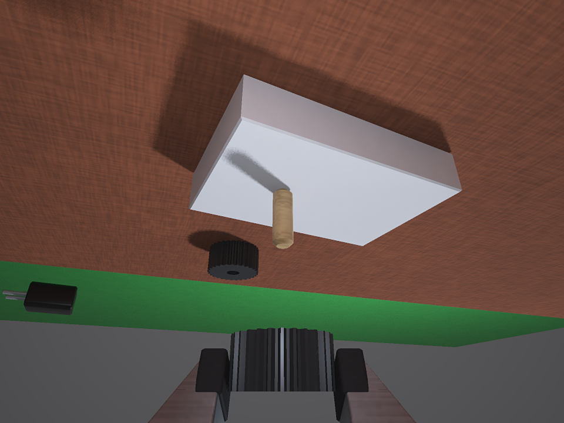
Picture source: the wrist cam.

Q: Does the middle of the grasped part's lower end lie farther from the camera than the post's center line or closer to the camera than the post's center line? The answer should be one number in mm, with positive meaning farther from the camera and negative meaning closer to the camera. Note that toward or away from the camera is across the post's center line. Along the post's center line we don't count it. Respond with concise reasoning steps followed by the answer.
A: Leading end at (282,335), post at (282,246)
Gap along the axis ≈ 34.1 mm
Pushed straight on, it lands at (281,247)
Its miss has a component of 1.2 px farther from the camera
Scale that way ≈ 0.96 px/mm
Offset = 1.2 / 0.96 = 1.2 mm
Answer: 1.2
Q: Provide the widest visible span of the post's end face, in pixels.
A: 13 px
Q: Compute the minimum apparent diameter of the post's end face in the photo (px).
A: 5 px
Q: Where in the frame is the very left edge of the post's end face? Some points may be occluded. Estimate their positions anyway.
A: (276,246)
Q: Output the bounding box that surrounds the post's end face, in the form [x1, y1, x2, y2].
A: [276, 243, 289, 248]
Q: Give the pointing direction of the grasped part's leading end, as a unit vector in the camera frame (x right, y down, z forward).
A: [0.00, -0.90, 0.44]
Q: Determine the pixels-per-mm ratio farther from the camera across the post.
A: 1.0
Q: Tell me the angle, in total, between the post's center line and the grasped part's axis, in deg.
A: 2°
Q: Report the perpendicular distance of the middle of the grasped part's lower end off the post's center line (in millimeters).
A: 1.3 mm
